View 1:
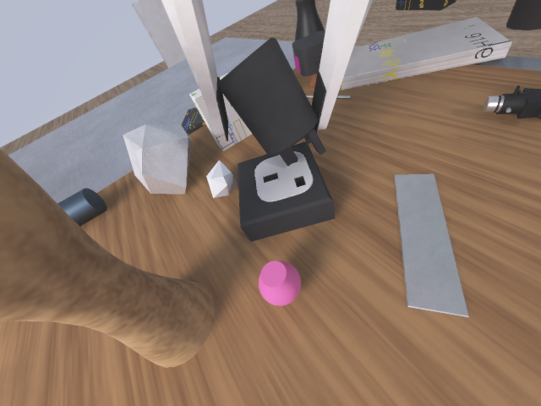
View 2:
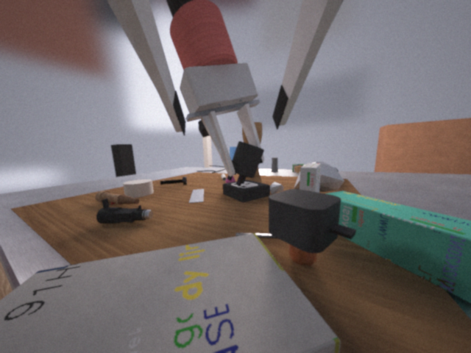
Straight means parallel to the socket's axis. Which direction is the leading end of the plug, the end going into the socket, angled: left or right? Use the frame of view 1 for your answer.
right

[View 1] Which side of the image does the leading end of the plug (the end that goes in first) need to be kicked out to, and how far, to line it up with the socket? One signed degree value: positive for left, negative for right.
16.7°

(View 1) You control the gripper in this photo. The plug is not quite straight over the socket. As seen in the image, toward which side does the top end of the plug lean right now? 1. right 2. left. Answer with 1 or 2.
2

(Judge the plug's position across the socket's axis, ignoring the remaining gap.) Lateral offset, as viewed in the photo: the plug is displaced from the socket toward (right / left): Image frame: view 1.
Right

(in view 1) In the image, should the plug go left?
Yes

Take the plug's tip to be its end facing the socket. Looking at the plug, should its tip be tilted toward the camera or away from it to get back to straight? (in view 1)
away

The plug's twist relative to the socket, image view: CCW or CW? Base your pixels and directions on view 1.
CCW

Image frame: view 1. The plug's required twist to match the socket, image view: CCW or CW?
CW

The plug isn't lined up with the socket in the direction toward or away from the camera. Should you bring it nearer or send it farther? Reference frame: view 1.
Nearer
